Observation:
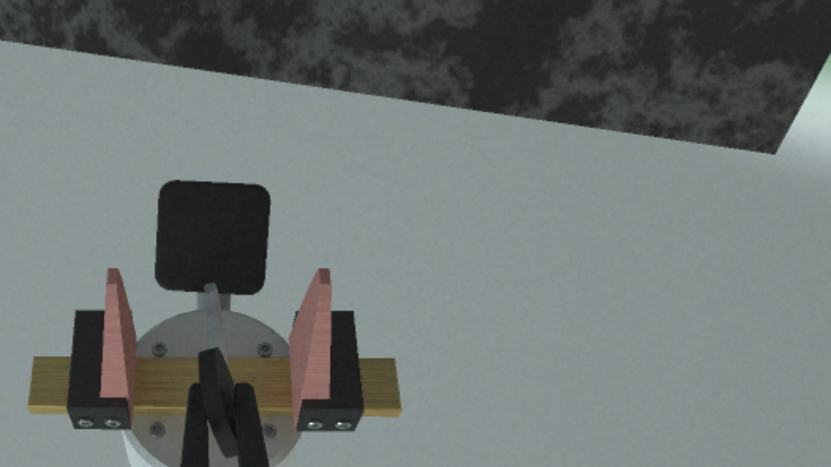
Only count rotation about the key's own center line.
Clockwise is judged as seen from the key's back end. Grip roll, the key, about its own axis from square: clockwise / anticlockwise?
Anticlockwise

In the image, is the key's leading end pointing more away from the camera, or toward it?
Away

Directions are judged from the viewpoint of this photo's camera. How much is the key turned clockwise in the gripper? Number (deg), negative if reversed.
-18

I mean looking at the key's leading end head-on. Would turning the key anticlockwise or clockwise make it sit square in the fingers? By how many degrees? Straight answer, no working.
18° anticlockwise

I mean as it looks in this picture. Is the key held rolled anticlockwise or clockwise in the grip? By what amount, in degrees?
18° anticlockwise
